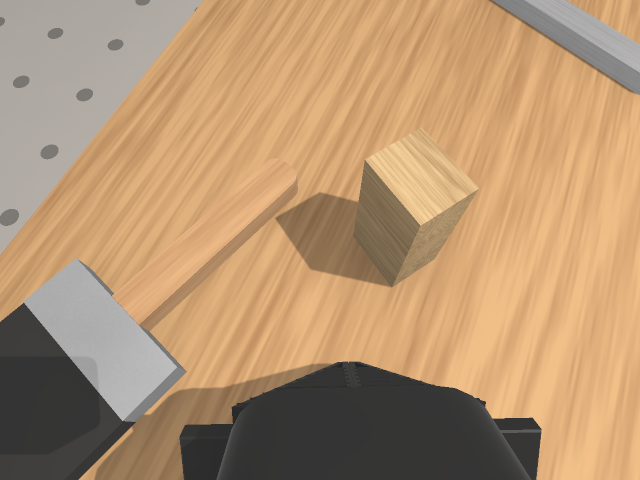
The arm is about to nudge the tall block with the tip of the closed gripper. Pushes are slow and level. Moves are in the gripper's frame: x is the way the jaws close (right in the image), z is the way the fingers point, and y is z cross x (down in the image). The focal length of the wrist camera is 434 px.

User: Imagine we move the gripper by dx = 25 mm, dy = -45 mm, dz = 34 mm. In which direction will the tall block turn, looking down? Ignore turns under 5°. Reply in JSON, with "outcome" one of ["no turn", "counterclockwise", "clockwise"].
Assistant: {"outcome": "counterclockwise"}
